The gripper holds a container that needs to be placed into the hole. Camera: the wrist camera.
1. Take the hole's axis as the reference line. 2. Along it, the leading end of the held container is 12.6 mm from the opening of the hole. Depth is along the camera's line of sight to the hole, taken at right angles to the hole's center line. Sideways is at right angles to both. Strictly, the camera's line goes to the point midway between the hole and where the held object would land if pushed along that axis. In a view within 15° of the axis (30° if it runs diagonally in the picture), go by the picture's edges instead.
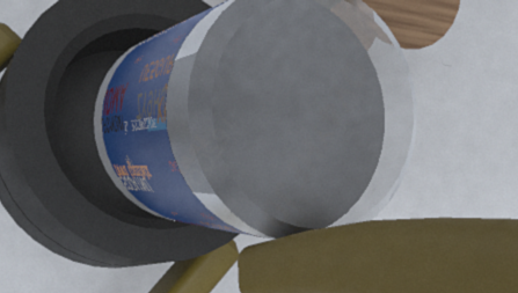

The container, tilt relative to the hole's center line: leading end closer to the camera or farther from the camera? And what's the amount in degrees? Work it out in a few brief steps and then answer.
If it were straight, the container would be seen about 23° from end-on
It's seen about 19° from end-on
Its tail end leans 23 - 19 = 4° closer to the camera, so its leading end points farther from the camera
So: 4° farther
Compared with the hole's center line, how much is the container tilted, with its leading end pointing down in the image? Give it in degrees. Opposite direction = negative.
-7
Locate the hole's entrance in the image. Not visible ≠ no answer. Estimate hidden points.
[157, 121]
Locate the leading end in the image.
[184, 129]
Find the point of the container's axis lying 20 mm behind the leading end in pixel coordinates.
[230, 124]
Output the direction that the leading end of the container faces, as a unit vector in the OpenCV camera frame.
[-0.52, -0.13, 0.85]
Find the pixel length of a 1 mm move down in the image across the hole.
5.7
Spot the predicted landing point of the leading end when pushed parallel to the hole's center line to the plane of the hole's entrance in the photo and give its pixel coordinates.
[160, 143]
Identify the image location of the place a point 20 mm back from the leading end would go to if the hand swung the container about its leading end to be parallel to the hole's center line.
[231, 103]
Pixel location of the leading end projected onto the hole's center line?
[181, 106]
